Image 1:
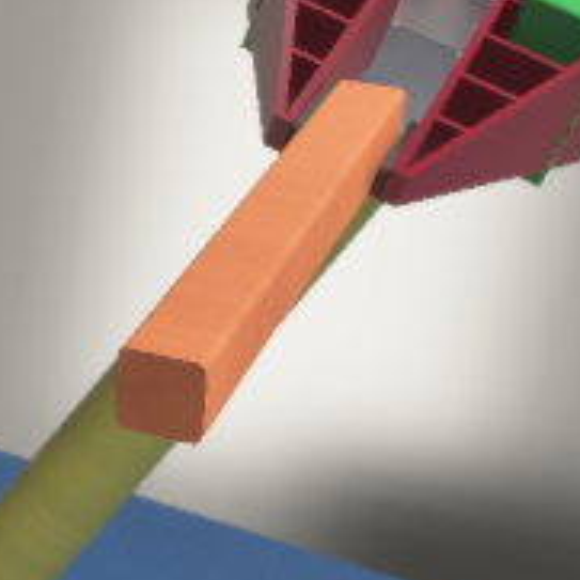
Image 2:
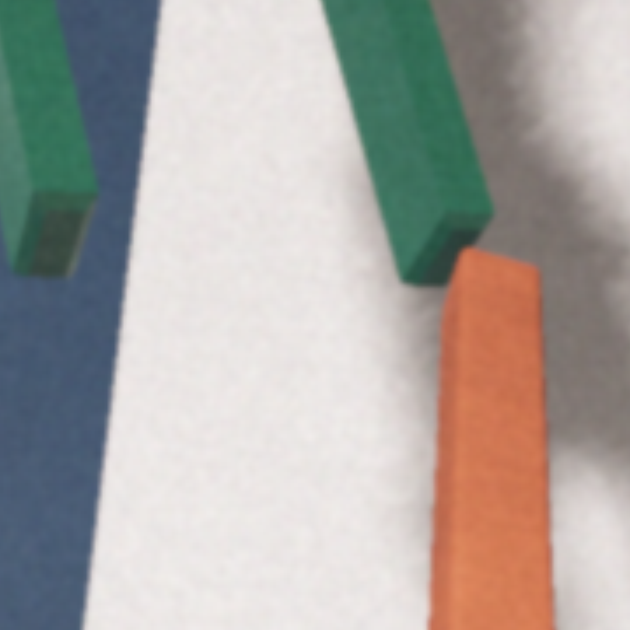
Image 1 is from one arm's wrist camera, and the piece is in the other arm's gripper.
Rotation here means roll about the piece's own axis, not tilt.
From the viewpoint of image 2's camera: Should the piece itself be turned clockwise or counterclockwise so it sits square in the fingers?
Counterclockwise
